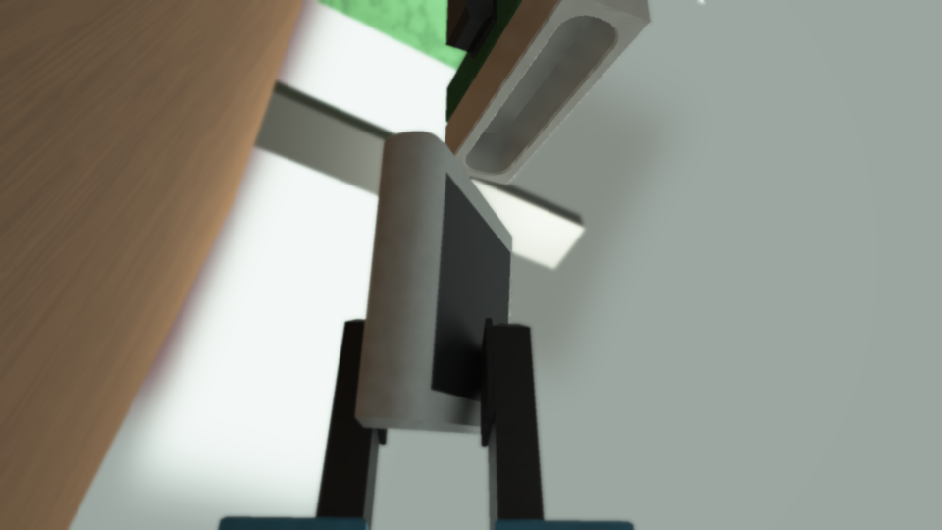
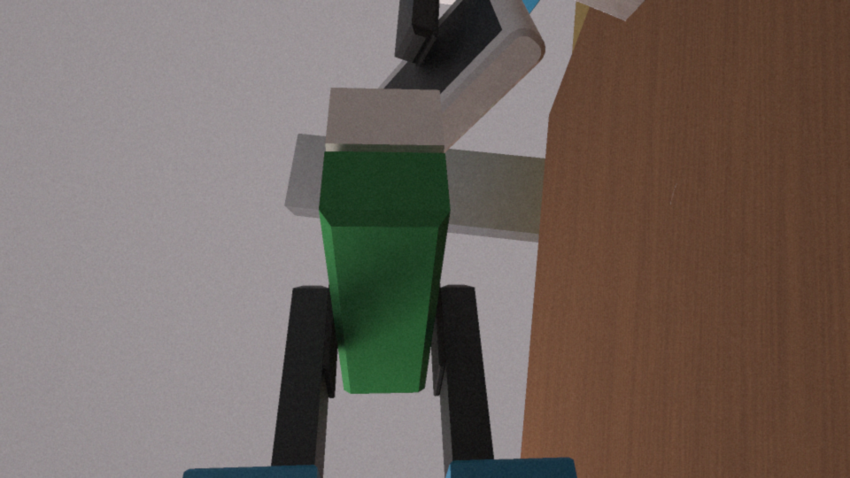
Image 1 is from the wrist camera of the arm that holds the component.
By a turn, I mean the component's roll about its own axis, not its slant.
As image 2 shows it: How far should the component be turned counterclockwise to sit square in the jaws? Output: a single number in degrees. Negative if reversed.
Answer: 20
